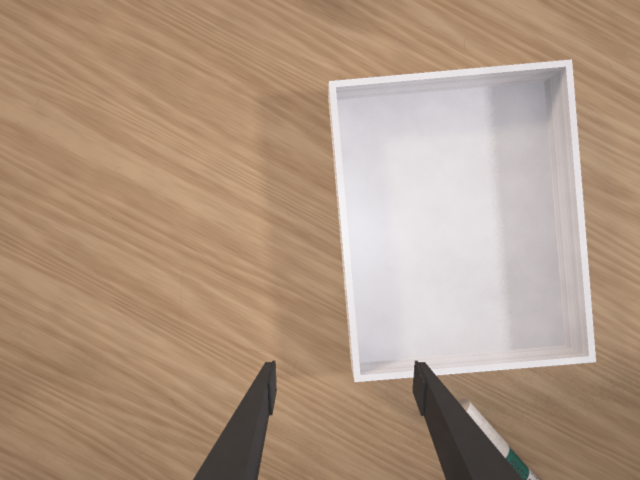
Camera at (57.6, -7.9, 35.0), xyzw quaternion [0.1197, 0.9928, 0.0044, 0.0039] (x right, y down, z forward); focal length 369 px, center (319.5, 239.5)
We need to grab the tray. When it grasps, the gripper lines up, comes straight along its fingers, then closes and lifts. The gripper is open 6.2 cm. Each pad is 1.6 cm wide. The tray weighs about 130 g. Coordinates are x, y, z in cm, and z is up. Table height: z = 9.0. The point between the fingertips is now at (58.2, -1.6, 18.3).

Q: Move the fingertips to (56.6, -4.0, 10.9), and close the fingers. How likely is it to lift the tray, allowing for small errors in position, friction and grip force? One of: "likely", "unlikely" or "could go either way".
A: likely
